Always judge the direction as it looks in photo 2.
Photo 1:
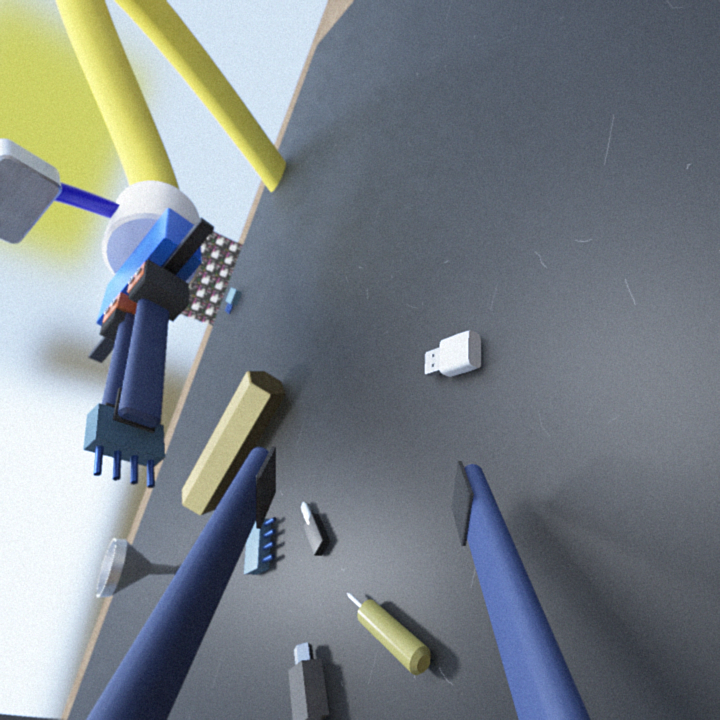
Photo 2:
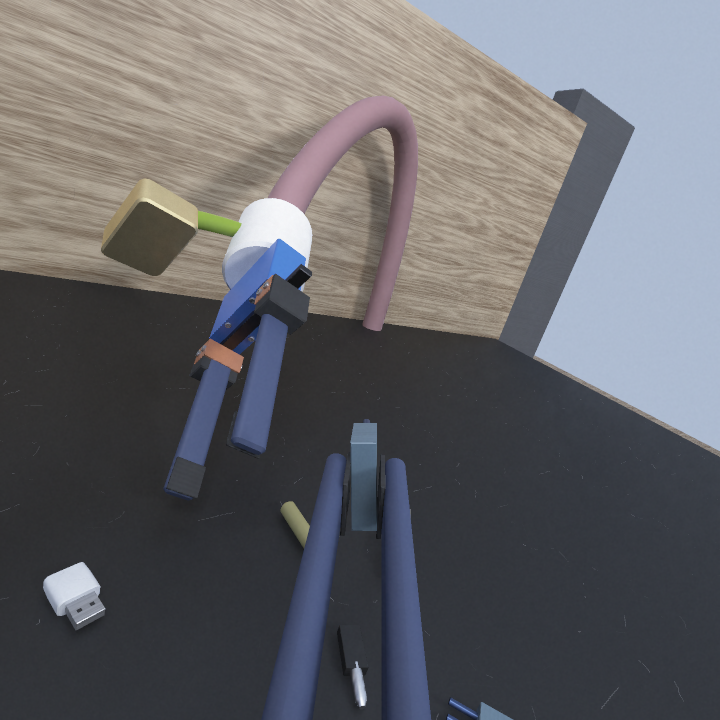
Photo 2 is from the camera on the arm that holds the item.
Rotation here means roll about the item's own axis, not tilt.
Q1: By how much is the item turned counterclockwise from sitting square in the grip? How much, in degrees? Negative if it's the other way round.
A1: +4
